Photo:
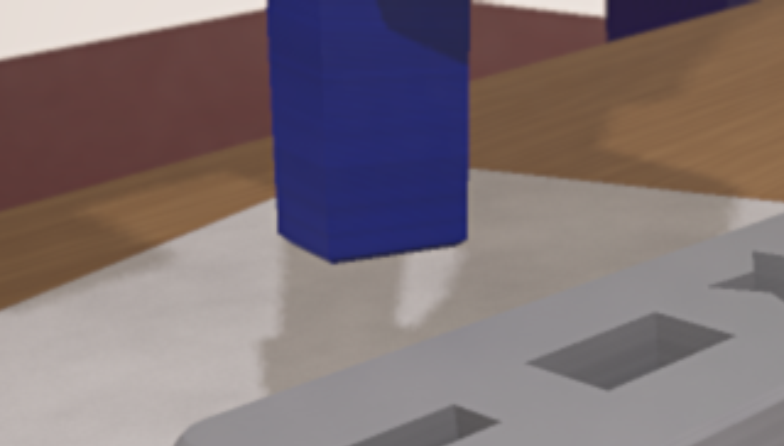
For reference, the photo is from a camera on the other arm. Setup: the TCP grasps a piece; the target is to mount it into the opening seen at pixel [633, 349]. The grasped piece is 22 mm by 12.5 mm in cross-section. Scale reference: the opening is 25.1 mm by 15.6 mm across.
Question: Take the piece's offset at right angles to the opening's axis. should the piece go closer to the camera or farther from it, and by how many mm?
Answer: closer to the camera, 21.6 mm
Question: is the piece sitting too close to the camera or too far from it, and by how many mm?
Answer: too far from the camera, 21.6 mm
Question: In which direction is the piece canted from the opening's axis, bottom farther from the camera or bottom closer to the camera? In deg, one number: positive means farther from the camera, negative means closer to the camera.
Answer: 0
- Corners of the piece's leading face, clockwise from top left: (290, 243), (414, 227), (455, 247), (331, 264)
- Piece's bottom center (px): (374, 245)
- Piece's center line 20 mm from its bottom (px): (372, 99)
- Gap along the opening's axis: 9.9 mm
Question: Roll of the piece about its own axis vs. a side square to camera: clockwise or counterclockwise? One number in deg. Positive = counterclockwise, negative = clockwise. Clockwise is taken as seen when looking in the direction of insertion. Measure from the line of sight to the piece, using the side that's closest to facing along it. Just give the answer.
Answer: 33
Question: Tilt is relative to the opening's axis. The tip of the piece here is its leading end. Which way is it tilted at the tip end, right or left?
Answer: left
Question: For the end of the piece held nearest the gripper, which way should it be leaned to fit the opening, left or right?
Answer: left
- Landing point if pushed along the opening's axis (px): (385, 312)
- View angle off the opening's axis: 69 deg
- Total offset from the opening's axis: 39.5 mm
